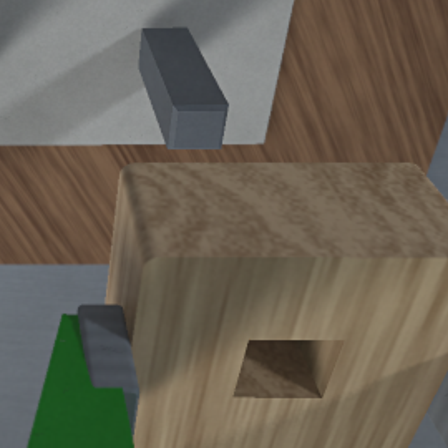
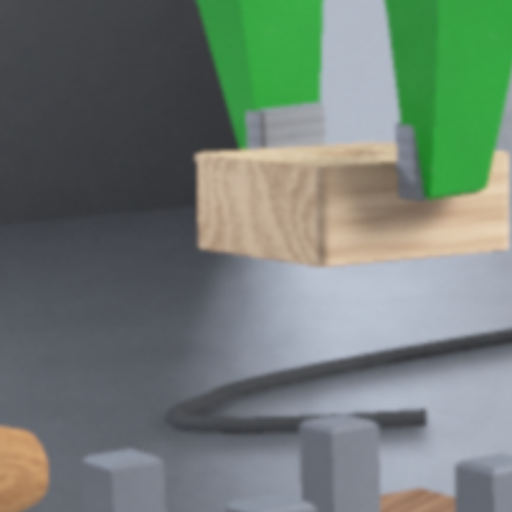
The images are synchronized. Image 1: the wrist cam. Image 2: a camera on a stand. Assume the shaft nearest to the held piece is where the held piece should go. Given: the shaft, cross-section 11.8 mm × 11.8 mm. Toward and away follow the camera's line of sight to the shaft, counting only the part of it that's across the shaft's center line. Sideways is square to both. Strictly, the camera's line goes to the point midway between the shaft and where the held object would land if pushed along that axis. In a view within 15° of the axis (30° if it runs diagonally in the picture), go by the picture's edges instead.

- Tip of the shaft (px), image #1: x=198, y=130
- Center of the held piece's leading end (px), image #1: x=244, y=267
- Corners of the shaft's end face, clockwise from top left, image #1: x=178, y=111, x=224, y=111, x=218, y=148, x=173, y=148
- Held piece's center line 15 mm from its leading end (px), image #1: x=275, y=342
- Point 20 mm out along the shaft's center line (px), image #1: x=225, y=191
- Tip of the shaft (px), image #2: x=338, y=420
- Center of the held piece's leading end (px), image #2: x=351, y=248
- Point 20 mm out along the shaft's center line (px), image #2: x=336, y=325
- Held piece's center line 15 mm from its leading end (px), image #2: x=350, y=175
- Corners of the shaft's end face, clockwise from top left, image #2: x=305, y=420, x=344, y=414, x=371, y=420, x=333, y=427
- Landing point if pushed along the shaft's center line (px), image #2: x=355, y=418
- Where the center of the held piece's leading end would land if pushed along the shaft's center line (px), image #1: x=193, y=144
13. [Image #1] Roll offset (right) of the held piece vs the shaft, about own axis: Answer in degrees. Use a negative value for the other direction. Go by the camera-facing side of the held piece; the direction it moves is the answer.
1
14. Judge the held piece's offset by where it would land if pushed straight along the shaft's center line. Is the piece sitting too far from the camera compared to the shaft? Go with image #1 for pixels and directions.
Yes
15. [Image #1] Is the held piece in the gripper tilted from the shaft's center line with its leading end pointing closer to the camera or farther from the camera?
Closer
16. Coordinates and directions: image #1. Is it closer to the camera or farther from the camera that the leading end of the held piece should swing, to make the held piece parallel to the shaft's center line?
Farther
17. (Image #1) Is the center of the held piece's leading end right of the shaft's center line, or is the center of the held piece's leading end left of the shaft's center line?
Left
